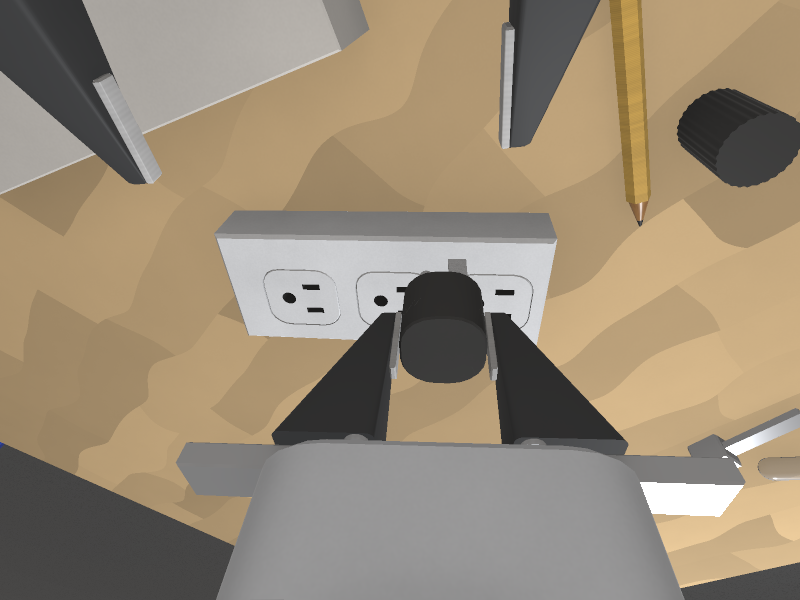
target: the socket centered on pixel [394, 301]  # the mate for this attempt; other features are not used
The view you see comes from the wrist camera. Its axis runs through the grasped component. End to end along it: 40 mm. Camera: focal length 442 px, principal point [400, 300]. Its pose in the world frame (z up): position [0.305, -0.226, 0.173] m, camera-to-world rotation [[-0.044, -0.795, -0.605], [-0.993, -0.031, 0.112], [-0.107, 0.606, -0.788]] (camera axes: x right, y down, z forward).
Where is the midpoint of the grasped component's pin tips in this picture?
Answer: [442, 275]
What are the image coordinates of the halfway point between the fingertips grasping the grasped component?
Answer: [442, 317]
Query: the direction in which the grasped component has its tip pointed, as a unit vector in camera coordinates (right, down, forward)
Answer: [0.07, -0.62, 0.78]
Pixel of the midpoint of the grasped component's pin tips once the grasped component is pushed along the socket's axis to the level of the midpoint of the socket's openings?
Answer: [443, 251]
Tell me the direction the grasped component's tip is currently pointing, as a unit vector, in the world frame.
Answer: [0.01, 0.03, -1.00]
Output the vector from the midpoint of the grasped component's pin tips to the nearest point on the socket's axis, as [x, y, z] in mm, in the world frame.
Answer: [-25.6, 21.0, 0.0]
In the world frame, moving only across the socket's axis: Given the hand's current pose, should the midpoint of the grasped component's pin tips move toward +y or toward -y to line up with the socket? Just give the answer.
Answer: +y
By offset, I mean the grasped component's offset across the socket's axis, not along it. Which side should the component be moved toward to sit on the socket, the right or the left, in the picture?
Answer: left
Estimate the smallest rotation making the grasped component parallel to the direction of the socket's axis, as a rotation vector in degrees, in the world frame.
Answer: [-2, 1, 0]
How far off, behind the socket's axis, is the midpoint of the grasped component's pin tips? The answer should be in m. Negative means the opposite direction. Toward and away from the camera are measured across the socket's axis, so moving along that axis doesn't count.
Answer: -0.0281
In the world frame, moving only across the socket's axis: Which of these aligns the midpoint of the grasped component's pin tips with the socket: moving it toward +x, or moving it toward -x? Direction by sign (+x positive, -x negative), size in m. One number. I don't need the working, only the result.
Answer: -0.0256
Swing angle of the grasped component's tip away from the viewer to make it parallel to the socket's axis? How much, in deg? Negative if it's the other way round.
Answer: +1
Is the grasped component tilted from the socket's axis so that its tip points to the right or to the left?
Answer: Left
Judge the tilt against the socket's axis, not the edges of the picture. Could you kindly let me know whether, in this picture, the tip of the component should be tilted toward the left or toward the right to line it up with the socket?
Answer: The tip should be tilted toward the right.
